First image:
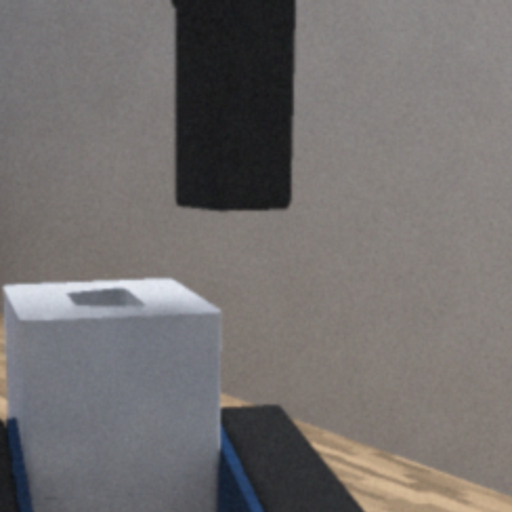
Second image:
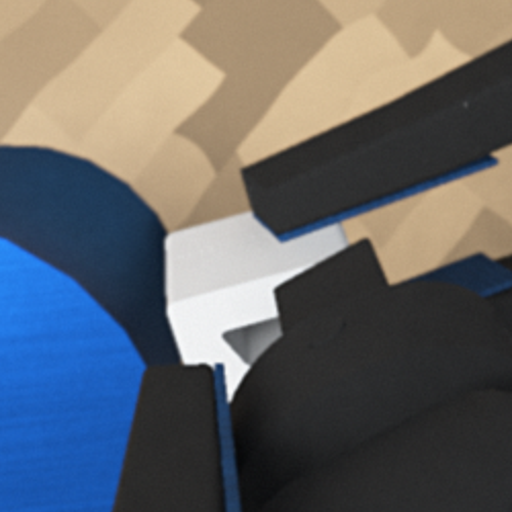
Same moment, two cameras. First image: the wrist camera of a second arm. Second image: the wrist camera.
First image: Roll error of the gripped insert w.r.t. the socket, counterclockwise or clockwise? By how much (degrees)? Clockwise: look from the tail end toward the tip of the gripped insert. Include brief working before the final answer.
Across its tip, its midline runs from (196, 208) to (253, 205)
Matched to the socket, that would run from (193, 208) to (256, 205)
So it's rolled about 14° counterclockwise
=> Counterclockwise, 14°
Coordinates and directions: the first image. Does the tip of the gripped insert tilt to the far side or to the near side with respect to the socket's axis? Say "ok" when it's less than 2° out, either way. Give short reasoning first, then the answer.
If it were straight, the gripped insert would be seen about 86° from end-on
It's seen about 86° from end-on
Its tail end leans 86 - 86 = 0°
=> ok
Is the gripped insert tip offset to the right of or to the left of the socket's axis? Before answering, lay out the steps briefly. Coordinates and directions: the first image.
Tip at (225, 207), socket at (103, 297)
Gap along the axis ≈ 7.7 mm
Pushed straight in, it lands at (224, 305)
Its miss has a component of 120.7 px right
Scale that way ≈ 12.13 px/mm
Offset = 120.7 / 12.13 = 10.0 mm
=> Right
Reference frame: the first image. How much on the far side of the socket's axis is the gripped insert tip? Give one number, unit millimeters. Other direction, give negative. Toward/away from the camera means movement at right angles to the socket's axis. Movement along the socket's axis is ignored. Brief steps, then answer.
The first image: tip at (225, 207), socket at (103, 297)
The second image: tip at (329, 279), socket at (277, 338)
Let g be the gap along the axis, d the offset away from the first image's camera, and s the offset to the right in the first image
s ≈ 10.0 mm
In the first image it looks 6.8 mm out along the axis: 0.99 g + 0.13 d - 0.01 s = 6.8
In the second image it looks 7.0 mm across the axis (right is positive): -1.0 d + 0.1 s = 7.0
Solving: g = 7.8 mm, d = -6.0 mm
=> -6.0
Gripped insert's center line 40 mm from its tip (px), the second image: (385, 455)
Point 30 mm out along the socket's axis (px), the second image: (302, 462)
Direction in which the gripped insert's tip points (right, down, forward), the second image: [-0.12, -0.46, 0.88]
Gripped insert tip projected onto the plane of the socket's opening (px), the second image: (322, 255)
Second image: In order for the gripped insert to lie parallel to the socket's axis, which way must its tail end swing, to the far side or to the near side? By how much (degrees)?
0°
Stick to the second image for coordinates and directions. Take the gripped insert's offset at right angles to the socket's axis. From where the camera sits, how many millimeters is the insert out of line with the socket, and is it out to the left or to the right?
7.6 mm, to the right
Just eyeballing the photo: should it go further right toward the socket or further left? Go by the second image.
It should go further left.
